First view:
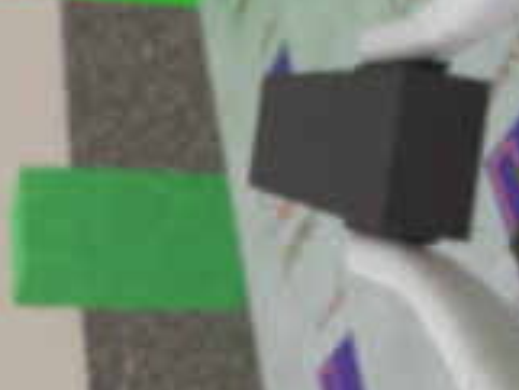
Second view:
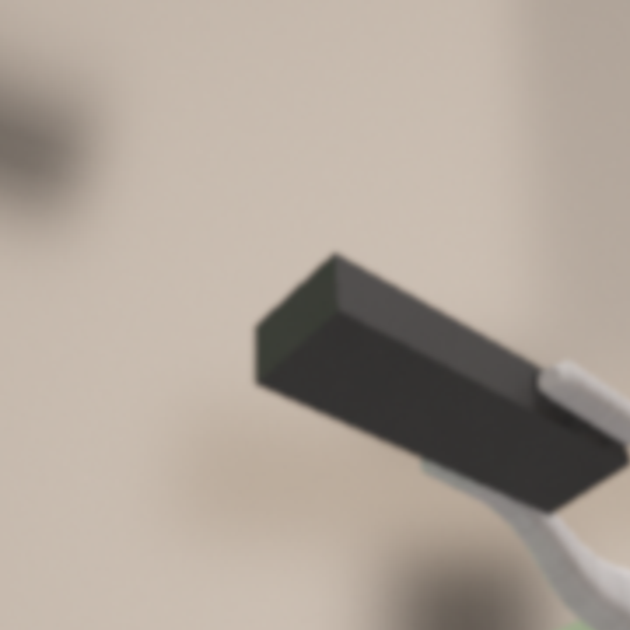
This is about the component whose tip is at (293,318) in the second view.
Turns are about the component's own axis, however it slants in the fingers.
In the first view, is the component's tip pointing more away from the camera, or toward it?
away

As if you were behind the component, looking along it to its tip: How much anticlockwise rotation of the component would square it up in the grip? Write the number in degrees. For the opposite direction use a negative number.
4.1

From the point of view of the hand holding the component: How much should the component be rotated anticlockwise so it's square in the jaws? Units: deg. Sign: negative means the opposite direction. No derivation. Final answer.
4.1
